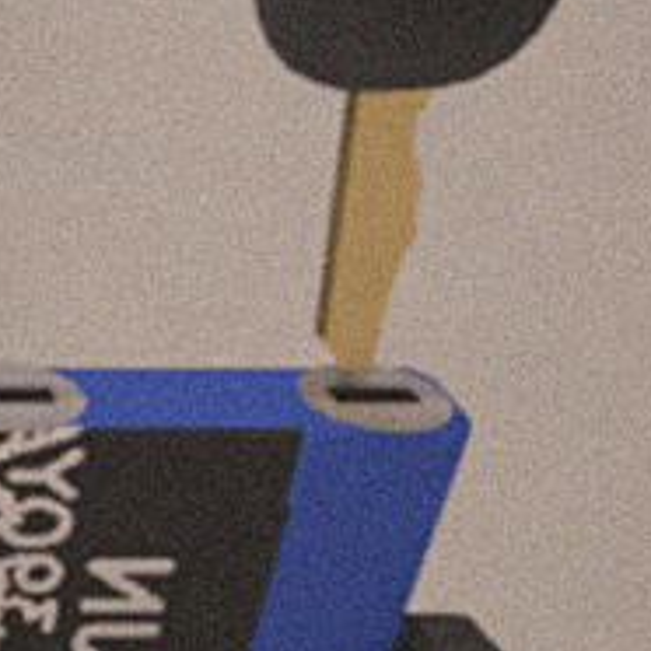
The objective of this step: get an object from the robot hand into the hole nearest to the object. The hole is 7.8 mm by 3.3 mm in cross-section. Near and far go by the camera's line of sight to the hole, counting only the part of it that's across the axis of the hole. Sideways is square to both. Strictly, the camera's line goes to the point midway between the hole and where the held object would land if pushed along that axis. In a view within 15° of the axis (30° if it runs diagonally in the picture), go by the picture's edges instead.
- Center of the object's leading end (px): (353, 365)
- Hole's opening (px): (373, 396)
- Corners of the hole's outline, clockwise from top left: (324, 387), (409, 387), (424, 404), (337, 404)
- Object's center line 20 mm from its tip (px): (386, 142)
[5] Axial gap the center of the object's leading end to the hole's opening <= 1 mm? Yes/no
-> Yes
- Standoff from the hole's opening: 1 mm
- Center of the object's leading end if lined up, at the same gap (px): (375, 389)
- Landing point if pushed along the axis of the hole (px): (351, 372)
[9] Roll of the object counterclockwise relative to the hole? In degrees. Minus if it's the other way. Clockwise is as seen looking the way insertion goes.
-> 3
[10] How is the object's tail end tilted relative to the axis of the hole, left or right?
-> Left
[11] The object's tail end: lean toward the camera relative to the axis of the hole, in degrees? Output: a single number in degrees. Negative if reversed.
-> -7
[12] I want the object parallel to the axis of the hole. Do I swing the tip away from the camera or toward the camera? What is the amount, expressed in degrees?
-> 7 degrees away
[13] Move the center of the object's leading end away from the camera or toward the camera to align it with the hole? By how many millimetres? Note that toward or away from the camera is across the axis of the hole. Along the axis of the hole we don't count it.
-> 4 mm toward
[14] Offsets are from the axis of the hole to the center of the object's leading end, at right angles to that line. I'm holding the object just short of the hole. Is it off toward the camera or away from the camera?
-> It's off away from the camera.
